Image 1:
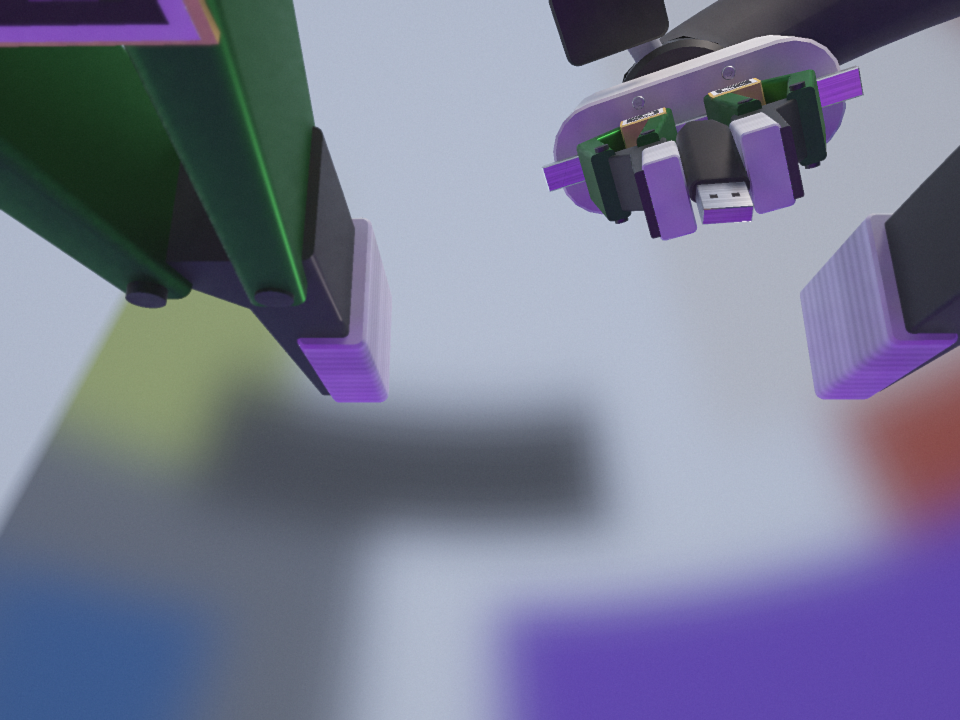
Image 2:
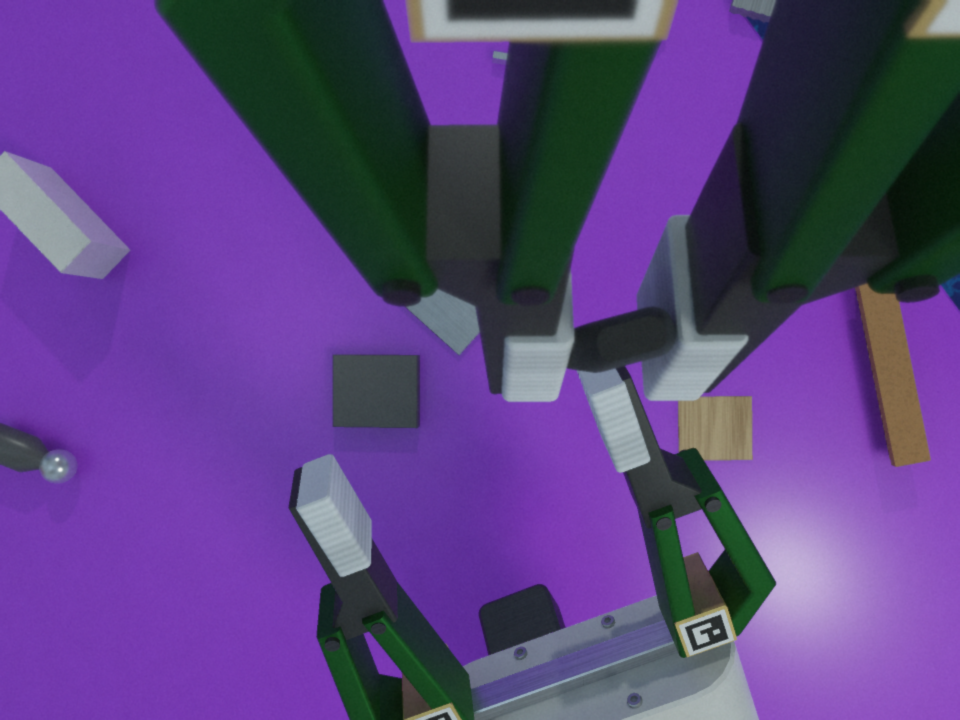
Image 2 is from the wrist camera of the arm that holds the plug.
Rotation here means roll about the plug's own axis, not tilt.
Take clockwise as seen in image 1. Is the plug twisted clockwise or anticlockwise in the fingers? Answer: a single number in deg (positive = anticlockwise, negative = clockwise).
-15

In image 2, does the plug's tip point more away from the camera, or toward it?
away

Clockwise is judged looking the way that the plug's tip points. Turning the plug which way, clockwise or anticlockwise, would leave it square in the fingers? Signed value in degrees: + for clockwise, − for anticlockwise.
15
